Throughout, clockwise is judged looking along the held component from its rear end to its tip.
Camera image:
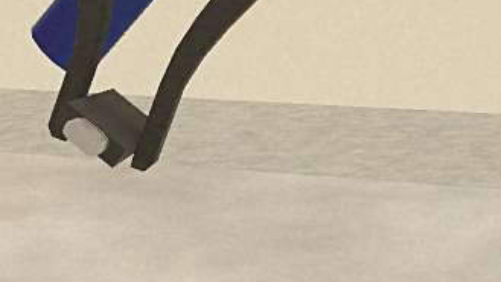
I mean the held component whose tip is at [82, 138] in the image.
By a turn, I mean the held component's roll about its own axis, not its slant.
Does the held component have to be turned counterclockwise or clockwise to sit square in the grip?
clockwise
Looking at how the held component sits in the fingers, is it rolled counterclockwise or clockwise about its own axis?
counterclockwise
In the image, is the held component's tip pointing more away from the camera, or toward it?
toward
